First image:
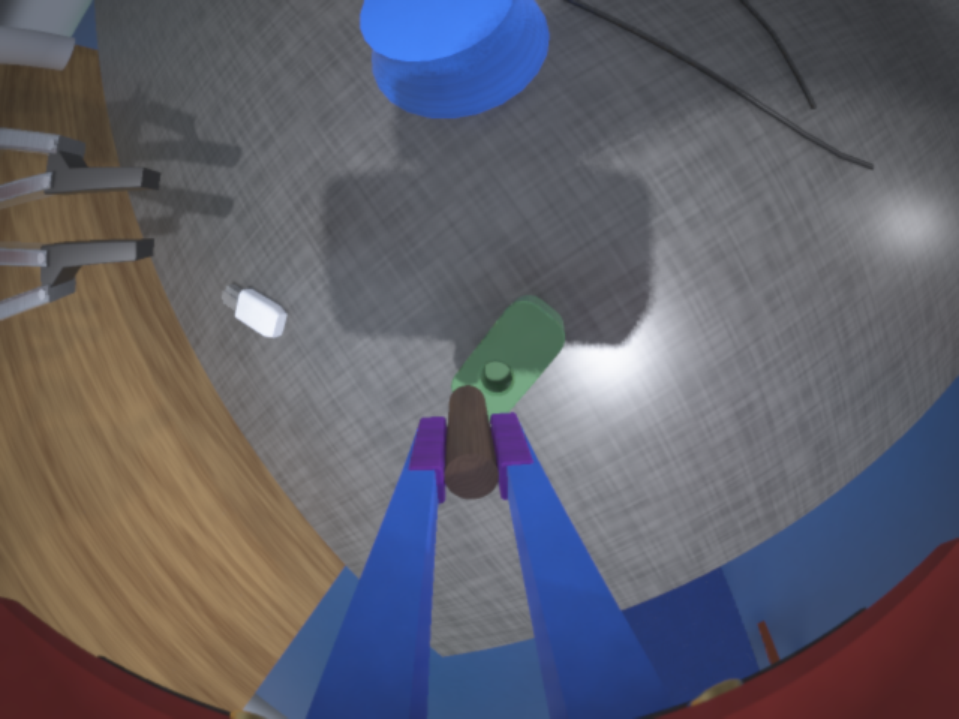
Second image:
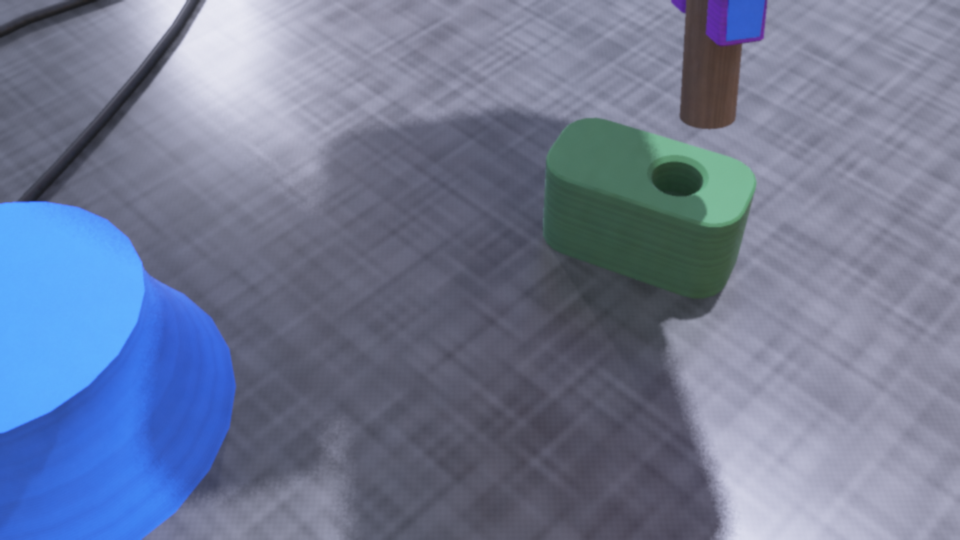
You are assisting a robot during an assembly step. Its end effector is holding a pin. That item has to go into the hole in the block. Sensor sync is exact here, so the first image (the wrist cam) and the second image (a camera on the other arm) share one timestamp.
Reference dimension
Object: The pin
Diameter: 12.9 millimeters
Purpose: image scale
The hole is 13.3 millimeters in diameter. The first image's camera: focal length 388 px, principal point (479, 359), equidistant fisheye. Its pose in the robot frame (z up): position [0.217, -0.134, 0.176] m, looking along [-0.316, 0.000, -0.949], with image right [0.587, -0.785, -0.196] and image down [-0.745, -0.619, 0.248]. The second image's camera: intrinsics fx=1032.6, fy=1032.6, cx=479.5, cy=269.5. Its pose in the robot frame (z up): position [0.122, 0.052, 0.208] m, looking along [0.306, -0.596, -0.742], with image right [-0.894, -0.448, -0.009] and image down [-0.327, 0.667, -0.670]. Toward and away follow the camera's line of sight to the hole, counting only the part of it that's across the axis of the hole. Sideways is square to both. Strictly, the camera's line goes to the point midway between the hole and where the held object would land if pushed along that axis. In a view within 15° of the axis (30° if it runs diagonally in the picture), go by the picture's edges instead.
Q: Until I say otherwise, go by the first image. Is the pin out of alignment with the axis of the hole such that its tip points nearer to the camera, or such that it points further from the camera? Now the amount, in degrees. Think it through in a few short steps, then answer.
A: Tip at (467, 402)
50 mm back along its center line: (471, 477)
If it were straight, that would be at (420, 475)
The difference has a component of 20.3 px nearer to the camera
At about 3.39 px/mm, that's 20.3 / 3.39 = 6.0 mm
Its back end leans asin(6.0 / 50) = 7° that way, so its tip points further from the camera
Answer: further, 7°
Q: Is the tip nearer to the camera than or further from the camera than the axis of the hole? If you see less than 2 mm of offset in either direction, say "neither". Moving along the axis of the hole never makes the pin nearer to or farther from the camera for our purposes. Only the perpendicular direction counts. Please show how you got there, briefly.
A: The first image: tip at (467, 402), hole at (495, 378)
The second image: tip at (707, 116), hole at (677, 175)
Let g be the gap along the axis, d the offset away from the first image's camera, and s the offset to the right in the first image
s ≈ -4.7 mm
In the first image it looks 12.2 mm out along the axis: 0.33 g + 0.94 d + 0.04 s = 12.2
In the second image it looks 14.5 mm out along the axis: 0.74 g - 0.05 d + 0.67 s = 14.5
Solving: g = 24.2 mm, d = 4.7 mm
Answer: further
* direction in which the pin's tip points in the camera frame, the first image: [-0.05, -0.25, 0.97]
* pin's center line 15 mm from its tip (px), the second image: (711, 56)
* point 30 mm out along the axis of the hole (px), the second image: (694, 80)
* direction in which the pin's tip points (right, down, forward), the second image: [0.06, 0.83, 0.56]
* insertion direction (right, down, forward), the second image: [0.01, 0.67, 0.74]
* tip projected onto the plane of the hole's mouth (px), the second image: (692, 191)
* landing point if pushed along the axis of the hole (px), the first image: (480, 381)
